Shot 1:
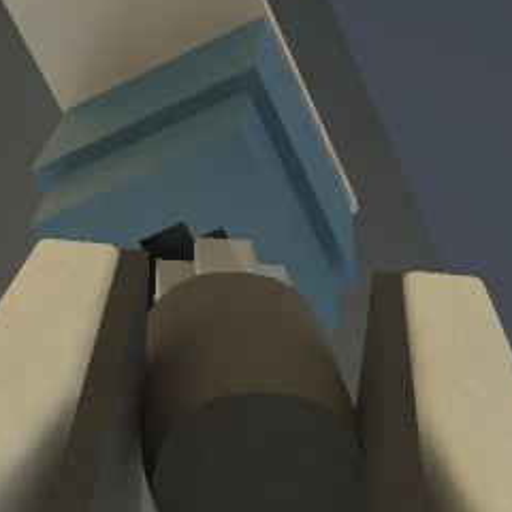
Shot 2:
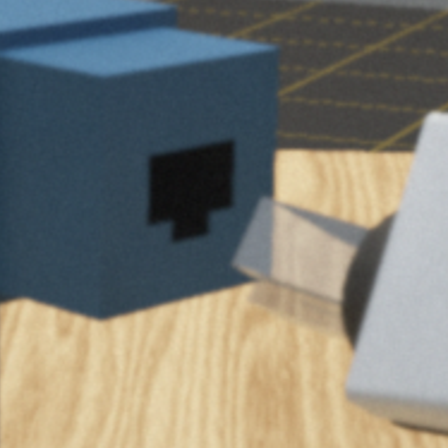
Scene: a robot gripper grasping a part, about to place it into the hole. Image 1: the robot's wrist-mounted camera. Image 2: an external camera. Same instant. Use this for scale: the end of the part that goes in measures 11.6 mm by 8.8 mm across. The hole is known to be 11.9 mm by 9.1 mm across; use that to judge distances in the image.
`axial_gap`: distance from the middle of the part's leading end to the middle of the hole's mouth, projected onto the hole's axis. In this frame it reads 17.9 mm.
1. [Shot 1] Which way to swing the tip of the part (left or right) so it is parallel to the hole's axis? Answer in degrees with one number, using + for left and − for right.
-6
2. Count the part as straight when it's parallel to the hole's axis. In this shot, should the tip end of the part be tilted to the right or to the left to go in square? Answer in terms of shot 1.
It should be tilted to the right.
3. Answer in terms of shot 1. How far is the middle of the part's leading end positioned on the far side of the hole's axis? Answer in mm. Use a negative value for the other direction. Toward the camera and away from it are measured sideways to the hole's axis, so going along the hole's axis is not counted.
-6
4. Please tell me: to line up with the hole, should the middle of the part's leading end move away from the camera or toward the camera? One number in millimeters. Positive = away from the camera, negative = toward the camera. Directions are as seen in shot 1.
6
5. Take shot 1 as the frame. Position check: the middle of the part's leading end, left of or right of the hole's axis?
Right
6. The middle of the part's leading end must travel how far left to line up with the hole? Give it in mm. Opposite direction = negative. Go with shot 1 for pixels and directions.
3
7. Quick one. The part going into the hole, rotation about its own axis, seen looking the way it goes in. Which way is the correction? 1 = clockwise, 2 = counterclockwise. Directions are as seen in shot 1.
2
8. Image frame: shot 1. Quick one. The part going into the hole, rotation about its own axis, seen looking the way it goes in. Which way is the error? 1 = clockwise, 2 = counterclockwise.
1
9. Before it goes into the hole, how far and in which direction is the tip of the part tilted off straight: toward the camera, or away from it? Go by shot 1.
5° away from the camera
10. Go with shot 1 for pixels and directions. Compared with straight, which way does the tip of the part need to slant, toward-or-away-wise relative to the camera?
Toward the camera
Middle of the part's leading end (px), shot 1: [218, 296]
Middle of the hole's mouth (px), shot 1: [186, 278]
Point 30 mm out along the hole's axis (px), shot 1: [159, 402]
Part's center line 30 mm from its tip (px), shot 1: [246, 425]
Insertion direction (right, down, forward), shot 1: [0.01, -0.49, 0.87]
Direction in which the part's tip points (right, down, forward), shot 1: [-0.12, -0.43, 0.89]
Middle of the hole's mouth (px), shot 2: [191, 182]
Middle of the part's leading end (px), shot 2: [288, 253]
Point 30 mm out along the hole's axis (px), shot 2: [440, 239]
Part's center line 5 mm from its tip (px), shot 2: [325, 265]
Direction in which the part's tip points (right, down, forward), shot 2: [-0.57, -0.23, 0.79]
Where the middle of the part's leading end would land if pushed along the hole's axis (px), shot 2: [145, 218]
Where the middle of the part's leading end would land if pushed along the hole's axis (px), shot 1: [228, 233]
